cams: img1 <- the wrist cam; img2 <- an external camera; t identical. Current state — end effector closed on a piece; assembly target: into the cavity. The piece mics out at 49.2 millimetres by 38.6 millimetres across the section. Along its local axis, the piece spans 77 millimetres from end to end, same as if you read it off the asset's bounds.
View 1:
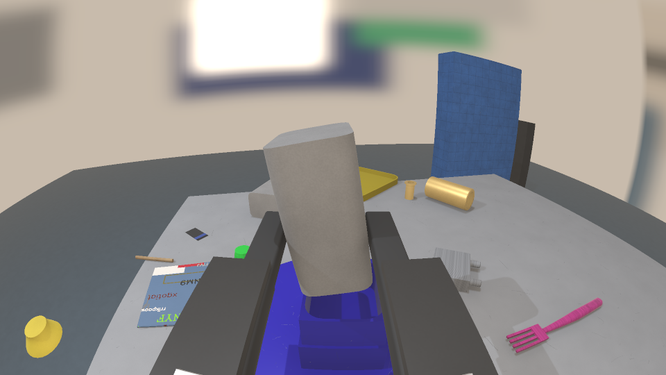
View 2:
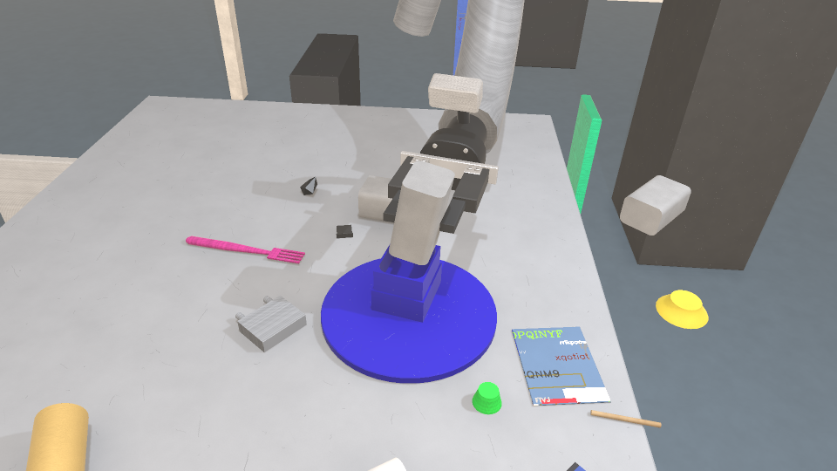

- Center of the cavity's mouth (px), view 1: x=344, y=286
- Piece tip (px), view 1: x=336, y=265
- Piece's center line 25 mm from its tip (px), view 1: x=328, y=229
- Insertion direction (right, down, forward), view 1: [0.00, 0.94, 0.34]
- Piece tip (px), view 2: x=413, y=245
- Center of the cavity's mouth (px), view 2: x=408, y=258
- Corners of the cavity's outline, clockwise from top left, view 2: x=395, y=237, x=438, y=246, x=421, y=280, x=376, y=270
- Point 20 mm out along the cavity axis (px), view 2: x=408, y=241
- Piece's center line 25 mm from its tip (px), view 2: x=418, y=225
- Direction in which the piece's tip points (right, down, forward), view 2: [-0.18, 0.77, 0.61]
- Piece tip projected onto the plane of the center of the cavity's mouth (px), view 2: x=413, y=258
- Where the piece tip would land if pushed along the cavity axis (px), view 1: x=335, y=286

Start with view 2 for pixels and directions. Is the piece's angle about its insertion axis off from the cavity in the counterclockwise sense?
Yes.

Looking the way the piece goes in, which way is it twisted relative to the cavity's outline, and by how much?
Counterclockwise, 2°

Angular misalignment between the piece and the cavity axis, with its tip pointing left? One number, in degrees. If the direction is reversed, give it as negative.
9

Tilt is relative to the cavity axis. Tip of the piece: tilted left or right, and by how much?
Left by 9°

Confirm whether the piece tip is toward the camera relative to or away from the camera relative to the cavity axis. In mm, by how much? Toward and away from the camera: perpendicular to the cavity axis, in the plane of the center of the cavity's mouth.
Toward, 1 mm

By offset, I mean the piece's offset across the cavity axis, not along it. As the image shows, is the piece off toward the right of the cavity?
Yes

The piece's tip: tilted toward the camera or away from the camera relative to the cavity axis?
Away

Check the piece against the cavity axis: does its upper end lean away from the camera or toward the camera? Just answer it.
Toward
